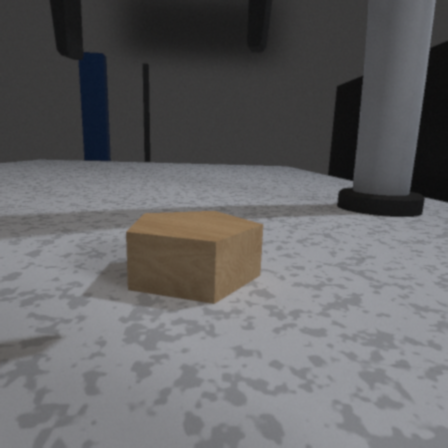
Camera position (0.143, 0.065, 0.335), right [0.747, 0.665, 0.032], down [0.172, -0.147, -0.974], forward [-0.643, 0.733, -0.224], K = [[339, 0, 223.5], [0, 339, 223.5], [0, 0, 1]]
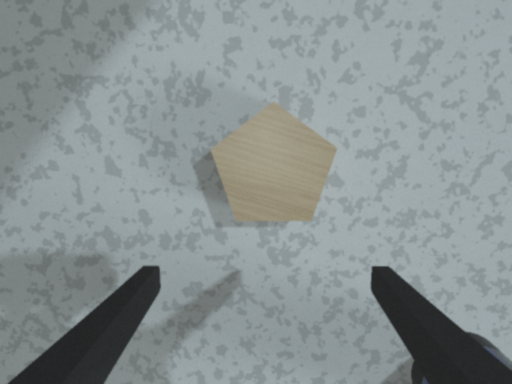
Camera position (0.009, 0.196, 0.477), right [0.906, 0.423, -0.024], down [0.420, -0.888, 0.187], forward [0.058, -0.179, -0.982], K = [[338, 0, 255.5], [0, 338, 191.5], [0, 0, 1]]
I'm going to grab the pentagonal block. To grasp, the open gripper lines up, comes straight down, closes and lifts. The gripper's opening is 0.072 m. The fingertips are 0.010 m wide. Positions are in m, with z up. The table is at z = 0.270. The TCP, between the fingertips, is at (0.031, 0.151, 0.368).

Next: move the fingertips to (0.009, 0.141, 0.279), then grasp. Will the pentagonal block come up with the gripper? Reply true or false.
false

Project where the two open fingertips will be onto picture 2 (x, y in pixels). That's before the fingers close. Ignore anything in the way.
(165, 212) and (284, 212)

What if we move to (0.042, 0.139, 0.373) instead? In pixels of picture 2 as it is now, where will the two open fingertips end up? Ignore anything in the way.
(174, 326) and (389, 327)

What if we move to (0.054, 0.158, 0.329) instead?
(238, 249) and (397, 249)

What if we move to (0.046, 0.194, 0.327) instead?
(257, 169) and (420, 168)

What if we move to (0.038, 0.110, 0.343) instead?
(157, 337) and (320, 338)

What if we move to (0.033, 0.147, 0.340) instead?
(182, 258) and (350, 258)

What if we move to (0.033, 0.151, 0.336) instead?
(186, 246) and (351, 246)

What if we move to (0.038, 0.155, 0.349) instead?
(195, 256) and (377, 256)
